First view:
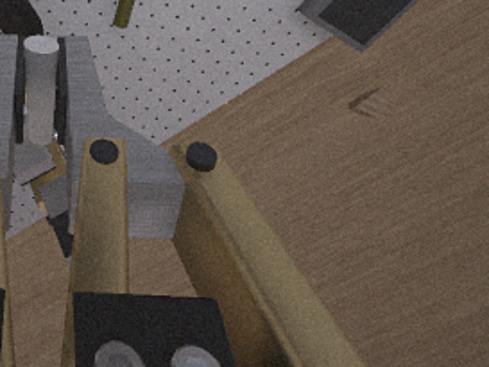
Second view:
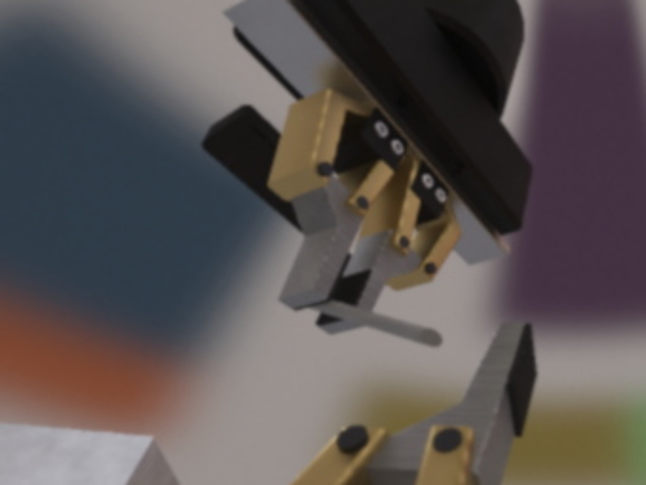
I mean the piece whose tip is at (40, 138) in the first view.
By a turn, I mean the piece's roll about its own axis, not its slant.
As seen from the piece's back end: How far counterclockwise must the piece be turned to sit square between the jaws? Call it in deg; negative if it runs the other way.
+7
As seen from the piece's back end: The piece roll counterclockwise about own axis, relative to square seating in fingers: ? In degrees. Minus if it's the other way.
-7
